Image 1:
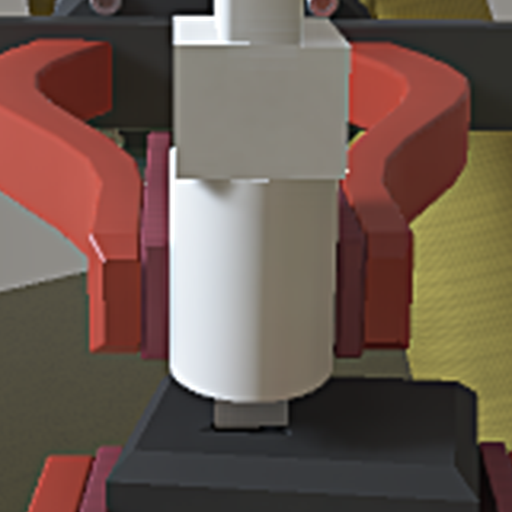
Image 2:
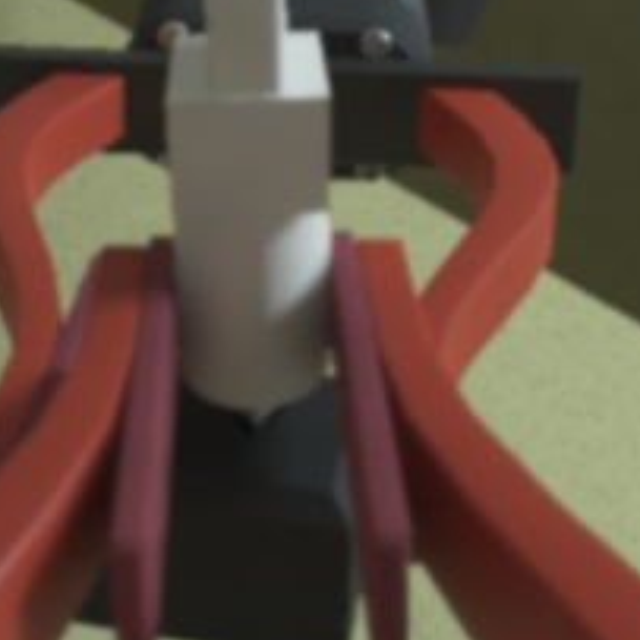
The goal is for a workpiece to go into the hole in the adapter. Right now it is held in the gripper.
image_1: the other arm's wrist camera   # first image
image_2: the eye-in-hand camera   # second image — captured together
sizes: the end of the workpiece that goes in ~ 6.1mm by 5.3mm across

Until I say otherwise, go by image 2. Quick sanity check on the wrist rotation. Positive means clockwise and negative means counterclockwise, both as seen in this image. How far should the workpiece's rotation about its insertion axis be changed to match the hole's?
12°
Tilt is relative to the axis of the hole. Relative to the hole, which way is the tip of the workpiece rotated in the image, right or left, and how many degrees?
Right, 2 degrees
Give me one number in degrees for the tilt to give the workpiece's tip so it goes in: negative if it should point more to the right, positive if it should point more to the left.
+2°
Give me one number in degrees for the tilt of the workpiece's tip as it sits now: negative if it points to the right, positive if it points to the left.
-2°
